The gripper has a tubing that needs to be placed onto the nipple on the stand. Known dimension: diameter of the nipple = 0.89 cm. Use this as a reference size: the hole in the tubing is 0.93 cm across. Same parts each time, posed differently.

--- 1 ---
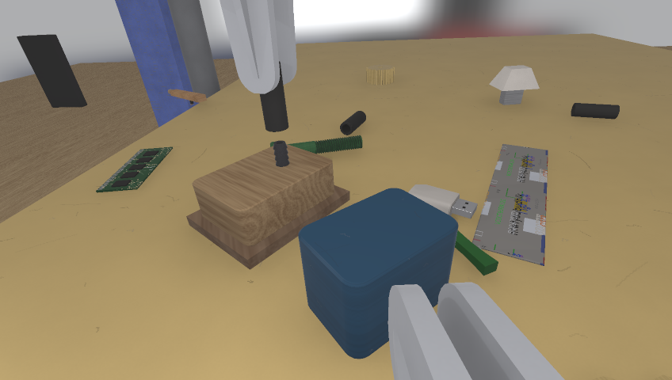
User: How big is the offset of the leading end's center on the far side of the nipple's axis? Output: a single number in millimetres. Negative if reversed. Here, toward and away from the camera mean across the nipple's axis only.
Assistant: 0.0

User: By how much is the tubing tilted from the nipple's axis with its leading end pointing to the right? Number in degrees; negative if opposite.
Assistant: 0

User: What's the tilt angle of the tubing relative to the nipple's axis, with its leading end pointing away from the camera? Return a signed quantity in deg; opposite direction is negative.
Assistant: 0
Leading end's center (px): [277, 128]
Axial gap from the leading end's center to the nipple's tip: 9.5 mm

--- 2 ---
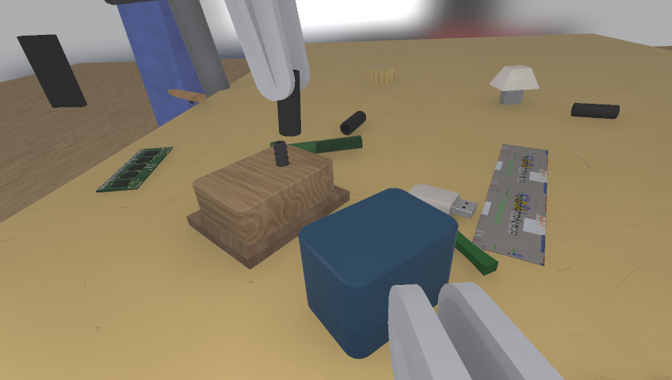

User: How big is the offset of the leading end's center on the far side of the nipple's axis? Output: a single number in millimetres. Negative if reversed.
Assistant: 6.4

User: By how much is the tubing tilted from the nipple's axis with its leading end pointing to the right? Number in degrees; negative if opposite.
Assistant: -5
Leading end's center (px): [290, 132]
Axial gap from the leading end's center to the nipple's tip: 3.1 mm

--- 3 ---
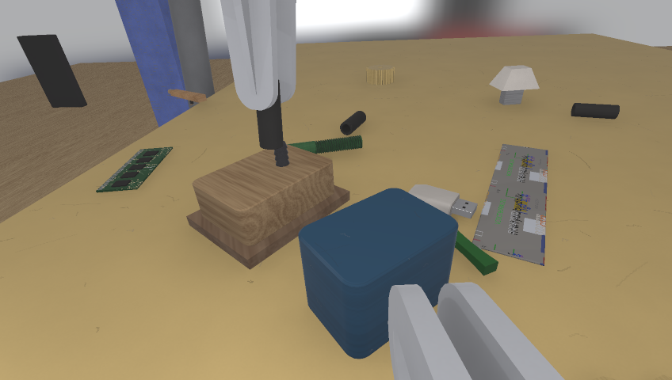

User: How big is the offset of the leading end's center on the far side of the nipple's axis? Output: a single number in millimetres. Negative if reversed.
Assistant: -7.3

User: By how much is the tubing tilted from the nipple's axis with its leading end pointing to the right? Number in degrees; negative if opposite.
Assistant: -4

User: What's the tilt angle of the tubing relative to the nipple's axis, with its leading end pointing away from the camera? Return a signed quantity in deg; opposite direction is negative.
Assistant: -3
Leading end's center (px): [271, 145]
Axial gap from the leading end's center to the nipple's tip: 1.7 mm

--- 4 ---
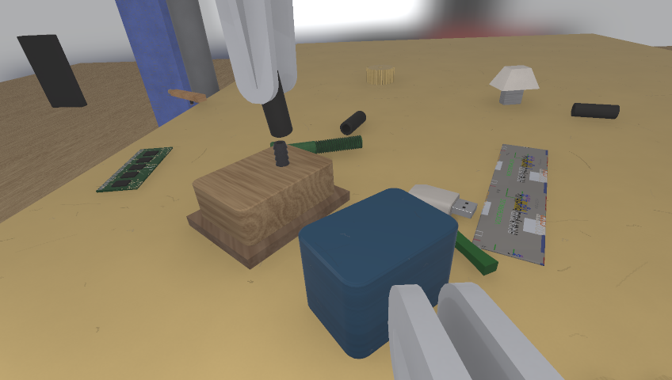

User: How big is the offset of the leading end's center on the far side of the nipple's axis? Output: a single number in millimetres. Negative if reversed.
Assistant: 3.6

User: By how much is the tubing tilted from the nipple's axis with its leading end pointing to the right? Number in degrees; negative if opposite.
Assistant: 6

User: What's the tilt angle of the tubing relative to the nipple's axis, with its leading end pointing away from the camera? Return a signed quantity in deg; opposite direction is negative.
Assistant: 12
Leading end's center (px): [281, 131]
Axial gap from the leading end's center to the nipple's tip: 5.7 mm

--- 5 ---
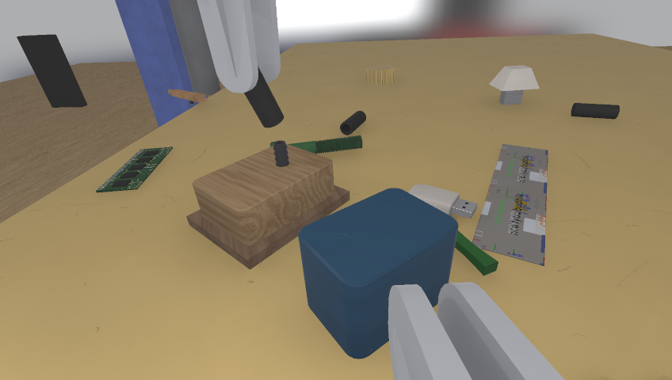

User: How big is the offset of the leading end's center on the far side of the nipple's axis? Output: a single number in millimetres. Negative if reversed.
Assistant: 2.4

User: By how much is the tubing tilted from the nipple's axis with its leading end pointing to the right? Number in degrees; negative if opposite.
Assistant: 18

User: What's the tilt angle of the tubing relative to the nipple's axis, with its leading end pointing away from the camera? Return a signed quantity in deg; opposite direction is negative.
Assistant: 8
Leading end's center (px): [273, 121]
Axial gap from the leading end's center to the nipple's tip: 13.1 mm

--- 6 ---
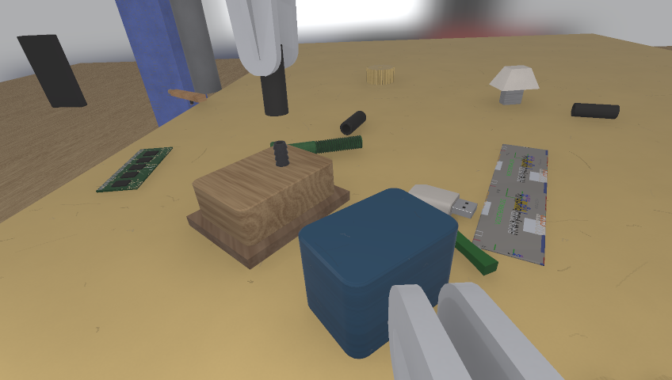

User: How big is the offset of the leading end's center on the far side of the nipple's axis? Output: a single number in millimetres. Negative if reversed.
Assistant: 1.4

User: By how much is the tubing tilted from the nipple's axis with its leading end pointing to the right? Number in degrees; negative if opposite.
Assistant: -2

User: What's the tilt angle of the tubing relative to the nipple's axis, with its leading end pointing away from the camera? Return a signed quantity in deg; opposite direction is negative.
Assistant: -3
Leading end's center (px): [276, 113]
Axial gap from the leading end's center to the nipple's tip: 17.8 mm

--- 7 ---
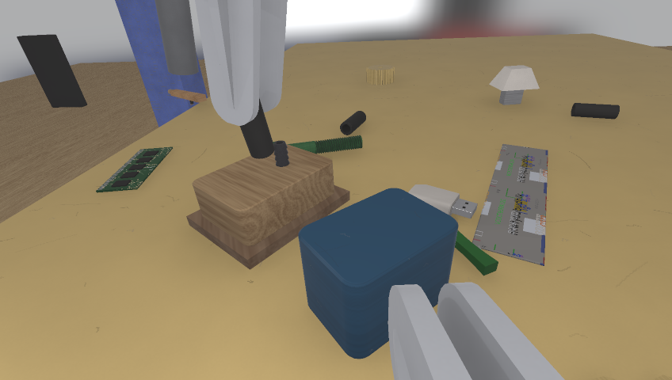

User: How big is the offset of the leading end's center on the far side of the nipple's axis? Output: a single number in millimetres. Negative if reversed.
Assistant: -16.9

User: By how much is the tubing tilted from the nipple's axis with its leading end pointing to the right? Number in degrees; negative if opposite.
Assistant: 7

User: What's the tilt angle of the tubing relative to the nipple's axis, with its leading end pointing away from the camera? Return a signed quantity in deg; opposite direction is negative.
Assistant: 12
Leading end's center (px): [262, 151]
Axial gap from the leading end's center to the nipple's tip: 3.1 mm

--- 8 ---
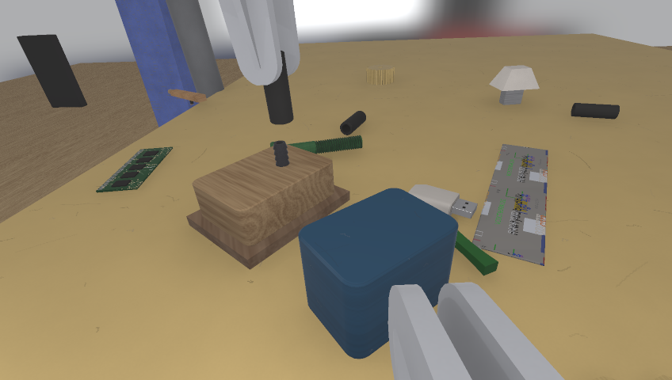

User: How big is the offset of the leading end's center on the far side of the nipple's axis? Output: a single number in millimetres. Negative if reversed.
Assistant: -2.7

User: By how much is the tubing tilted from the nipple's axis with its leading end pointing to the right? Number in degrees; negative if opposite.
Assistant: 1

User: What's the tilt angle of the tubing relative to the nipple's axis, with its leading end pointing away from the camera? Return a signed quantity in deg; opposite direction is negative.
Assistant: 6
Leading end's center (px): [281, 119]
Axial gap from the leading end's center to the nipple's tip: 15.0 mm
